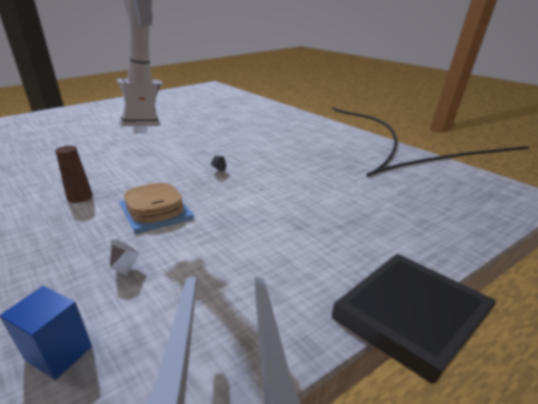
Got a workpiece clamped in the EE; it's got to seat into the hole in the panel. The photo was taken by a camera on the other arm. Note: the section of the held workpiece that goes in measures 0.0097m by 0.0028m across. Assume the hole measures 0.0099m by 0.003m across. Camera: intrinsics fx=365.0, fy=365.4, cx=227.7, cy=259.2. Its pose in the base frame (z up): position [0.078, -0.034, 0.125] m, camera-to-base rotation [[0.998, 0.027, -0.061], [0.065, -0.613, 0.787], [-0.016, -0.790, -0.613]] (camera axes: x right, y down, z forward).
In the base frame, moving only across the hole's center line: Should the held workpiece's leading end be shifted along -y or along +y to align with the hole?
+y

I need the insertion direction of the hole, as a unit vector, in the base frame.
[0.04, -0.07, -1.00]

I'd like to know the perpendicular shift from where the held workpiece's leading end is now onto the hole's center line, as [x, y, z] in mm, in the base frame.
[2.0, 5.6, -0.3]

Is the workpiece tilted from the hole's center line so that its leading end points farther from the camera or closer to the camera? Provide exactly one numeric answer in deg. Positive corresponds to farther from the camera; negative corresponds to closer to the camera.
8

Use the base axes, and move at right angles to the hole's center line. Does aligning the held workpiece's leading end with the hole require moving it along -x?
no

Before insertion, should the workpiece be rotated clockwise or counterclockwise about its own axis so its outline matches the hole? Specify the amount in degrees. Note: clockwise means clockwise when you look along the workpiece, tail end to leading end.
Hard to tell from this view: somewhere between 17 deg clockwise and 19 deg counterclockwise. I'd look again from closer, or from another side.

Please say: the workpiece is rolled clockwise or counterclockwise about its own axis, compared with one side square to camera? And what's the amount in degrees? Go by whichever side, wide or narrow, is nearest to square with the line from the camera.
Hard to tell from this view: probably between 3 deg counterclockwise and 40 deg counterclockwise. A closer look or another angle would help.

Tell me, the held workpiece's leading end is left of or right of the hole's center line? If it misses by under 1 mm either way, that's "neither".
left

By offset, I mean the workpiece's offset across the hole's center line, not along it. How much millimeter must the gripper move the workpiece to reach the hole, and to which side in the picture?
3.6 mm to the right

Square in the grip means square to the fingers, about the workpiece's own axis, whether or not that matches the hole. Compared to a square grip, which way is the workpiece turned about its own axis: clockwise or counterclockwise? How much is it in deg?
Hard to tell from this view: somewhere between 22 deg clockwise and 15 deg counterclockwise. A closer look or another angle would help.
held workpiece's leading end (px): [140, 132]
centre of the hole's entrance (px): [157, 202]
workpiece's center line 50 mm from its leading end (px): [139, 43]
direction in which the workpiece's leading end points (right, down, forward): [-0.14, 0.77, 0.62]
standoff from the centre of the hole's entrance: 50.8 mm
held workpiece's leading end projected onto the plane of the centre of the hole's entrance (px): [153, 205]
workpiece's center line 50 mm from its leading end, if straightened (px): [124, 41]
